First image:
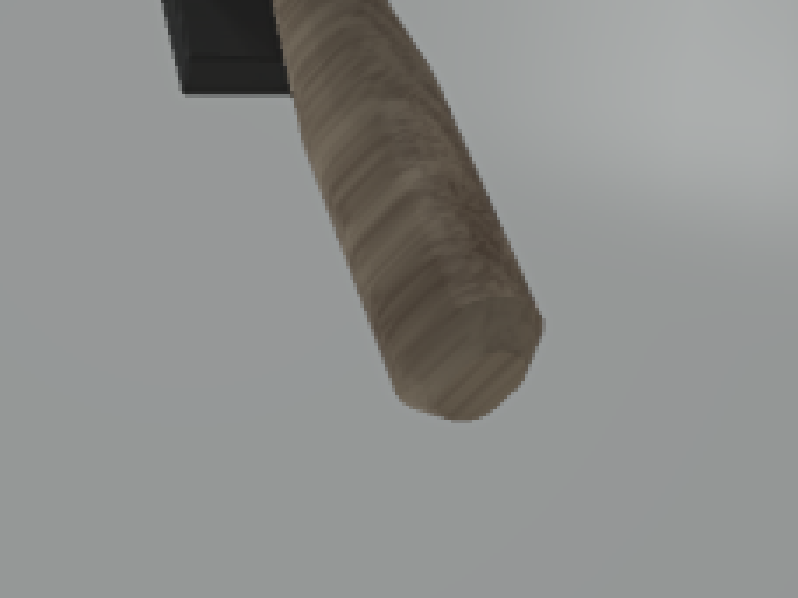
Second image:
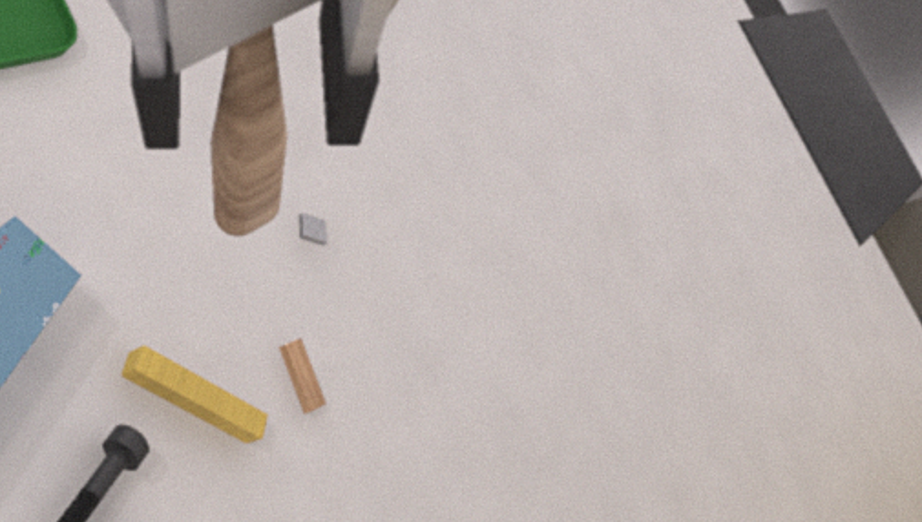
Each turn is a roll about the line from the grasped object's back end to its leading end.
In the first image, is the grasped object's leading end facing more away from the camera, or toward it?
toward

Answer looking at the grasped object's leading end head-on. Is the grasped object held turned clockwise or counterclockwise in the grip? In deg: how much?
30 deg clockwise

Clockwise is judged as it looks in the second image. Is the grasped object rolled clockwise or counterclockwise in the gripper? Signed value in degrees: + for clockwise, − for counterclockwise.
-30

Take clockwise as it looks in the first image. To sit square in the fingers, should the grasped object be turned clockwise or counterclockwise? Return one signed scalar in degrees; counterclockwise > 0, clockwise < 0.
30

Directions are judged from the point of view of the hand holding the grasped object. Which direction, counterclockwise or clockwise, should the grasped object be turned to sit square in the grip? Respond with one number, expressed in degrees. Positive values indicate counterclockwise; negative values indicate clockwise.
-30
